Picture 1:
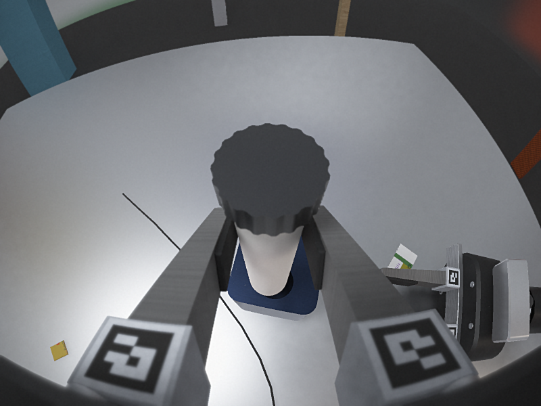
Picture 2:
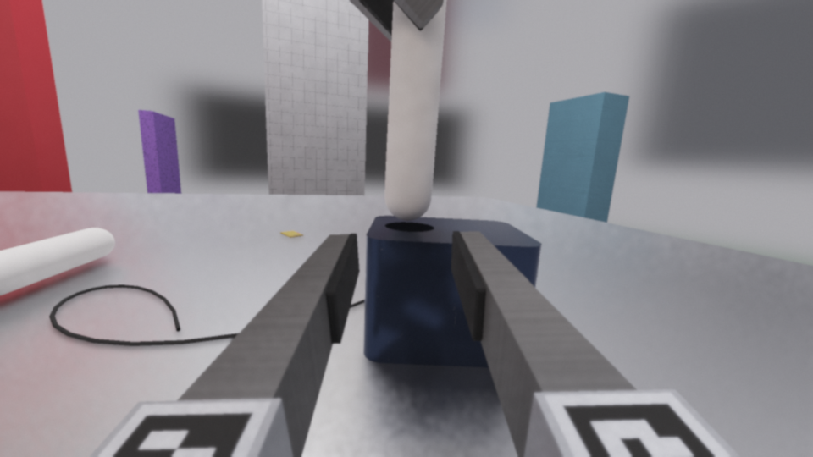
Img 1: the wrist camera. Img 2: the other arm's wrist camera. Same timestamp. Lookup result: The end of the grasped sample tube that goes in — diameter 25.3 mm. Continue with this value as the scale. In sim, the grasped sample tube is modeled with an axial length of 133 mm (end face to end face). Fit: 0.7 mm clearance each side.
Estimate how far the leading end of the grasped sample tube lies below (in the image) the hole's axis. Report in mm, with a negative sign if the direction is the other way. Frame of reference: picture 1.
0.7
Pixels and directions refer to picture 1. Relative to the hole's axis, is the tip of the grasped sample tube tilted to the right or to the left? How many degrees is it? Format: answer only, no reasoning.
Left, 1°
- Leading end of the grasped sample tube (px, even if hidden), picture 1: (268, 281)
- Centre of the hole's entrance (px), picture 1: (275, 281)
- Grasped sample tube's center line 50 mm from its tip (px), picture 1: (268, 260)
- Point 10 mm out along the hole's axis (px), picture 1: (275, 278)
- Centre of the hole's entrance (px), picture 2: (409, 226)
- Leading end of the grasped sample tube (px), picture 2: (406, 219)
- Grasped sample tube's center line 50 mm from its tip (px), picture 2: (412, 125)
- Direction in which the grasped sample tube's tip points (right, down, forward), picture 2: [-0.06, 0.97, 0.22]
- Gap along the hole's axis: 2.8 mm
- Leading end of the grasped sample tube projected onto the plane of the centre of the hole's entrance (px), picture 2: (406, 224)
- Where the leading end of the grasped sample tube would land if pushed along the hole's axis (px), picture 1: (268, 282)
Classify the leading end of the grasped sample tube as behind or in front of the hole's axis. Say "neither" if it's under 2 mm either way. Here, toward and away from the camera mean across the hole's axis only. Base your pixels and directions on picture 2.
Behind
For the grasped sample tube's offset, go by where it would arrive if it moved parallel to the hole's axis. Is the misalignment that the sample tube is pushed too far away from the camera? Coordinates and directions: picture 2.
Yes
